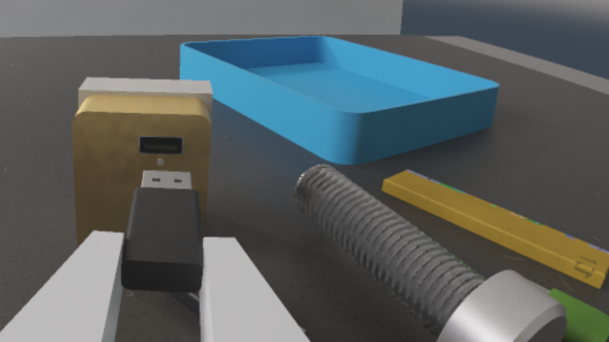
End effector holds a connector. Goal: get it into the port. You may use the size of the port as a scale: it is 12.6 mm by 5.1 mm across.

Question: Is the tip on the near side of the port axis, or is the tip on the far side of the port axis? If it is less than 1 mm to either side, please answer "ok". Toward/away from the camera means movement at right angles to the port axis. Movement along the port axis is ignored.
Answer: ok
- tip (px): (167, 178)
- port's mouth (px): (160, 145)
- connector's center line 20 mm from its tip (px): (165, 217)
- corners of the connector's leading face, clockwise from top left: (143, 169), (191, 171), (190, 187), (143, 185)
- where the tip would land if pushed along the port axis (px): (168, 146)
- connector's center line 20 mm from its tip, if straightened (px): (165, 217)
